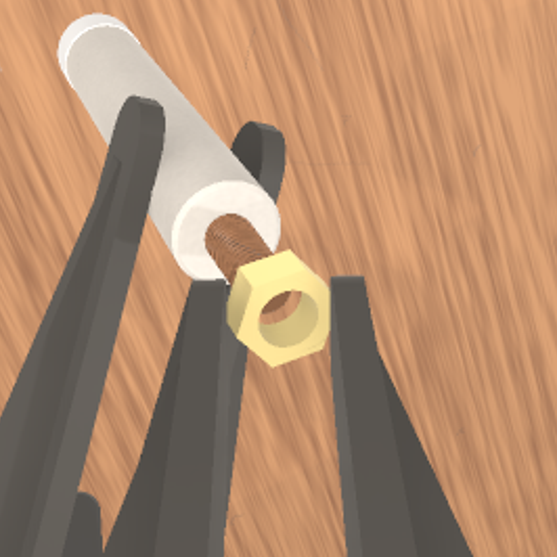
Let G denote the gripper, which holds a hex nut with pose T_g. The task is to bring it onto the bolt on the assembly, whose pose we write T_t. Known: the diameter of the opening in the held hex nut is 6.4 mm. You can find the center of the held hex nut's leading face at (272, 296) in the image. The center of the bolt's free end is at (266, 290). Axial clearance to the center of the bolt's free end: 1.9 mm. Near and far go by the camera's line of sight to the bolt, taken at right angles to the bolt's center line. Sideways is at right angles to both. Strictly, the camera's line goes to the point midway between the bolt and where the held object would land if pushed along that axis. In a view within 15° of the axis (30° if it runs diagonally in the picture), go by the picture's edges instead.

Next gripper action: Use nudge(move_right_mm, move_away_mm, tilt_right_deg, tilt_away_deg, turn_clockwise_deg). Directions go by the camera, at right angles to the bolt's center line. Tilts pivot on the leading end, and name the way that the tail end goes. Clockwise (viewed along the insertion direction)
nudge(-0.1, 0.1, 0, 0, 0)

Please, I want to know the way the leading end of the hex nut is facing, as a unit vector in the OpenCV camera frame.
[-0.31, -0.42, 0.85]

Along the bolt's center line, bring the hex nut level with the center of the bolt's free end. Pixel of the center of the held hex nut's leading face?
(266, 288)
